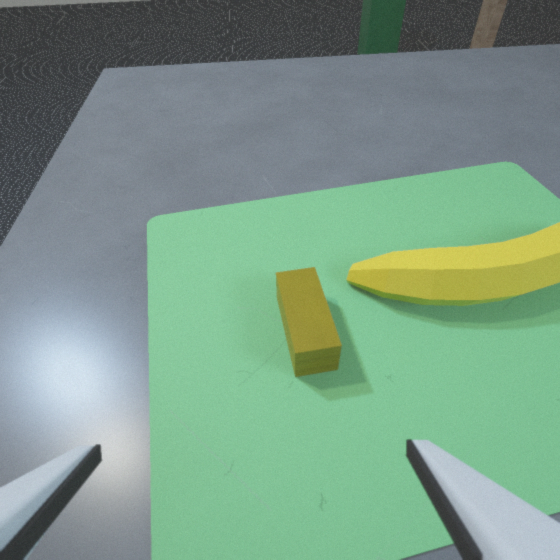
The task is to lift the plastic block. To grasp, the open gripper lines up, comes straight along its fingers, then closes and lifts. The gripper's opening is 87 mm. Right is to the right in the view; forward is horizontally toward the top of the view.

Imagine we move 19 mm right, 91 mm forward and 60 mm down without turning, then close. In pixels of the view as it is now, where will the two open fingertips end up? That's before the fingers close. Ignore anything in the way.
(222, 324) and (382, 321)

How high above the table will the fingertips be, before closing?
4 mm

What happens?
It's held firmly, and lifts cleanly.

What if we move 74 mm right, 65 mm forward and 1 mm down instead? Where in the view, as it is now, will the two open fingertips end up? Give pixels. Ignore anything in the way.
(336, 285) and (557, 280)

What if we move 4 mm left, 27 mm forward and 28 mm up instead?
(84, 318) and (391, 312)

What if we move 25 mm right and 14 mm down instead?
(197, 468) and (477, 464)

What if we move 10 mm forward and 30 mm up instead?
(73, 367) and (421, 361)

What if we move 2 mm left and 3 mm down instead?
(100, 455) and (398, 451)

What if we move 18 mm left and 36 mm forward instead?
(82, 347) and (331, 342)

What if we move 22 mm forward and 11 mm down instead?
(132, 398) and (385, 393)

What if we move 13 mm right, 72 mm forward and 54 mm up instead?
(154, 153) and (433, 146)
